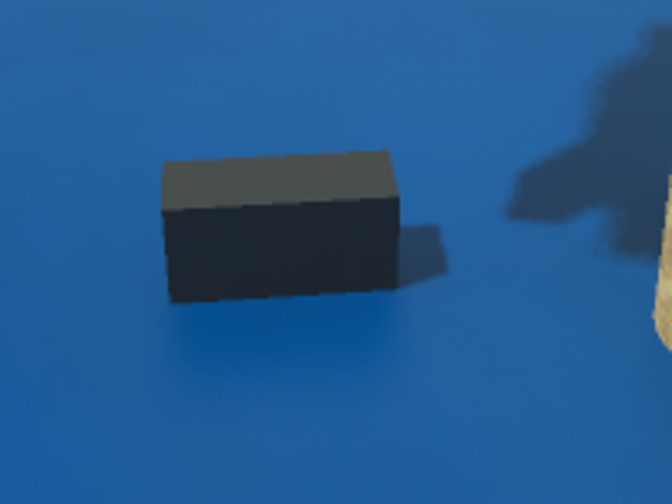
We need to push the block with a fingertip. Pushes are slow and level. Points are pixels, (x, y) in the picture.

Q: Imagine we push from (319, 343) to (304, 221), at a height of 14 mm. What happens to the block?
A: It slides, and turns counterclockwise by about 35° (seen from above).
